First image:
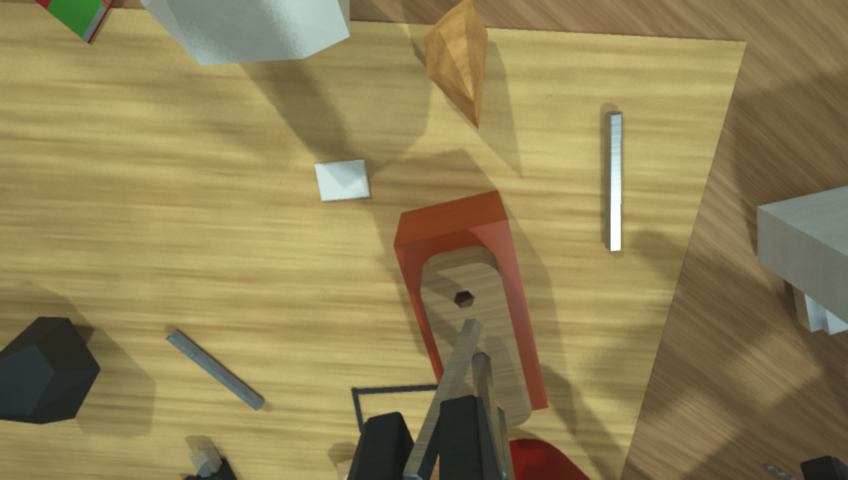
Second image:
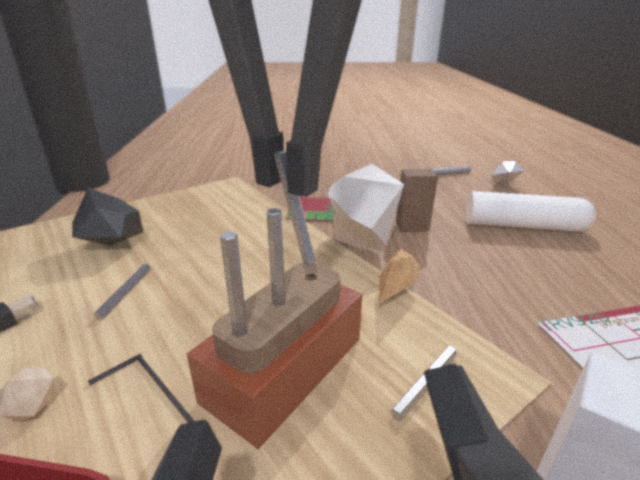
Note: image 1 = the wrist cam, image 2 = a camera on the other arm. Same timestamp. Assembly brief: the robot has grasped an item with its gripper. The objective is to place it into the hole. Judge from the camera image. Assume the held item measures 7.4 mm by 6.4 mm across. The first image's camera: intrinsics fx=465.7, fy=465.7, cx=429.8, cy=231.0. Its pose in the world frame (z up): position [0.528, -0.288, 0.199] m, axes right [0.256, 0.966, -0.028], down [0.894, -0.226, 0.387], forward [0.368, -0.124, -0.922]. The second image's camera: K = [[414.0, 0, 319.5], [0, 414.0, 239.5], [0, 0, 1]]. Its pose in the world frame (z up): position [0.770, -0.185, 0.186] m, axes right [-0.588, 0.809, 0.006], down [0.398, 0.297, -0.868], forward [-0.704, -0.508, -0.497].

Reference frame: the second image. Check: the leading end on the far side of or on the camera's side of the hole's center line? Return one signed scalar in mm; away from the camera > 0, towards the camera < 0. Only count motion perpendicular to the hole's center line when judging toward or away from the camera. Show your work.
The second image: leading end at (309, 262), hole at (311, 277)
The first image: leading end at (473, 325), hole at (464, 299)
Let g be the gap along the axis, d the offset away from the second image's camera, and s the offset to the right in the second image
s ≈ -0.7 mm
In the second image it looks 7.7 mm out along the axis: 0.82 g + 0.57 d = 7.7
In the first image it looks 9.1 mm out along the axis: 0.52 g - 0.59 d - 0.62 s = 9.1
Solving: g = 12.2 mm, d = -4.0 mm
So: -4.0
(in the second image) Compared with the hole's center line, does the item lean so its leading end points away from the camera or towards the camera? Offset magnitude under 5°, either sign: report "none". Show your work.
If it were straight, the item would be seen about 57° from end-on
It's seen about 68° from end-on
Its rear end leans 68 - 57 = 11° away from the camera, so its leading end points towards the camera
So: Towards
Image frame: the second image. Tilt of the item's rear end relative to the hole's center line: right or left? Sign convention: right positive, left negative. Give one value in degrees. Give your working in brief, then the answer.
Leading end at (309, 262)
50 mm back along its center line: (286, 173)
If it were straight, that would be at (309, 176)
The difference has a component of 23.4 px left
At about 2.03 px/mm, that's 23.4 / 2.03 = 11.5 mm
Its rear end leans asin(11.5 / 50) = 13° that way, so its leading end points right
So: -13
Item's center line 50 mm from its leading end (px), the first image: (428, 445)
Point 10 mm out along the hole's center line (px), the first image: (465, 314)
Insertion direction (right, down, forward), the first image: [0.03, -0.39, 0.92]
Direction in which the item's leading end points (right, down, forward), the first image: [0.31, -0.44, 0.85]
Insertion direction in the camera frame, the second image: [-0.01, 0.87, 0.50]
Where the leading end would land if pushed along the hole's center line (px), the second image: (310, 281)
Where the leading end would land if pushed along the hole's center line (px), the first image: (471, 306)
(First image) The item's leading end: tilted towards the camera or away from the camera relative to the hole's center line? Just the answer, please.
Towards
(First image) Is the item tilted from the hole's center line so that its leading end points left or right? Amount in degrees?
Right, 17°
